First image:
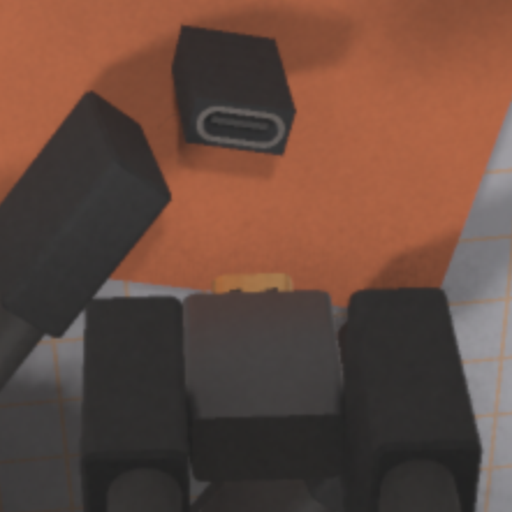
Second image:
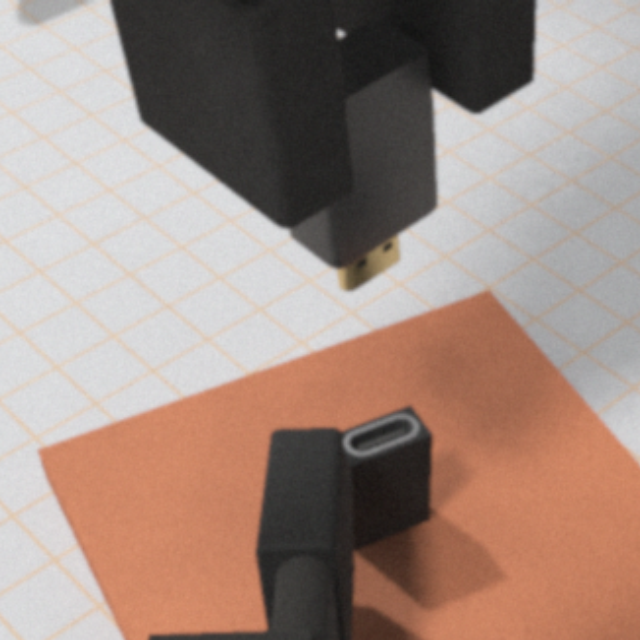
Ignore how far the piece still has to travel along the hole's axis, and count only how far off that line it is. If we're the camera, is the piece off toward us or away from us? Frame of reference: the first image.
away from us

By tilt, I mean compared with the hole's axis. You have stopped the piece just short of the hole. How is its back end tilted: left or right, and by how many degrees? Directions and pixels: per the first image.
Left, 4°

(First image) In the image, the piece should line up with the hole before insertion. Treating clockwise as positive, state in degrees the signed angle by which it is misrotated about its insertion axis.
-14°

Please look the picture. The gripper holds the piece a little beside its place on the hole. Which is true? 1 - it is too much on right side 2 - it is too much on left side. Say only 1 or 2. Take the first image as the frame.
2

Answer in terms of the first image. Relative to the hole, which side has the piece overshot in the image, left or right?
Left

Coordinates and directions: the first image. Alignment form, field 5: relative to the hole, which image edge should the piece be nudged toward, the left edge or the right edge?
Right edge
